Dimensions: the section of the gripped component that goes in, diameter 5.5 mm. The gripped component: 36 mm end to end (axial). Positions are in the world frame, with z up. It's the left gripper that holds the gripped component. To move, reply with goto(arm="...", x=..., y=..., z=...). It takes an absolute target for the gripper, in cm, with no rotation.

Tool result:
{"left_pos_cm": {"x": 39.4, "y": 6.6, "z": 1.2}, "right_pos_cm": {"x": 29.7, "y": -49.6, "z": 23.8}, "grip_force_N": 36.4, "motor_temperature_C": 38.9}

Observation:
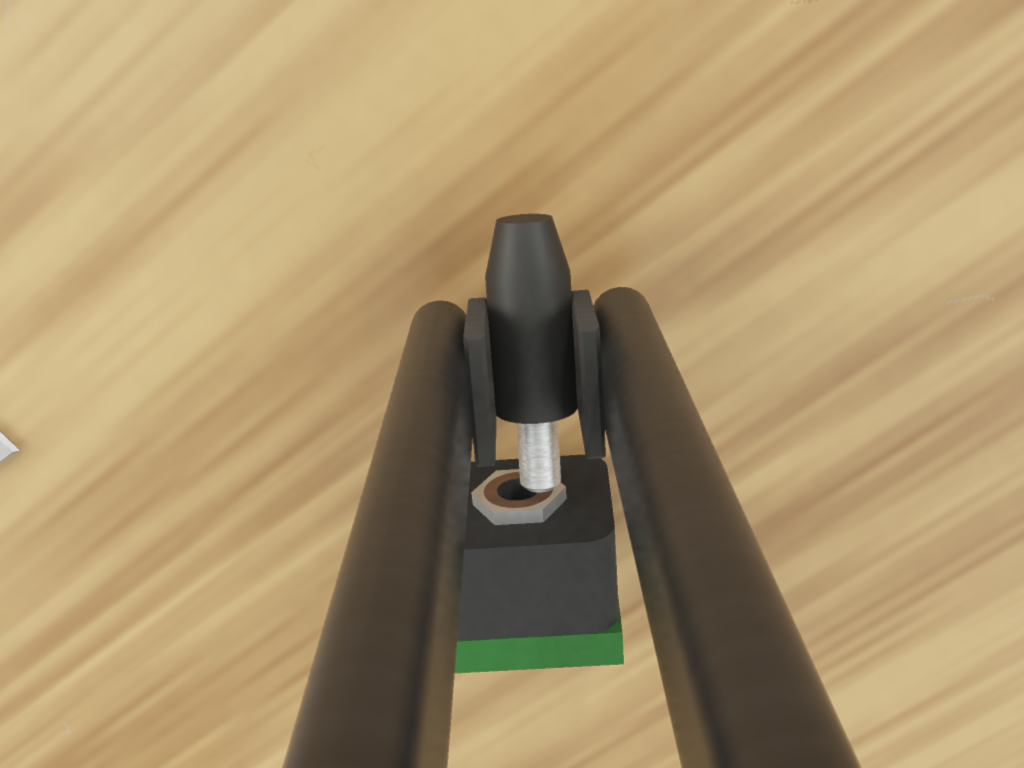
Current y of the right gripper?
-49.6

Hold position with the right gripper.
goto(arm="right", x=29.7, y=-49.6, z=23.8)
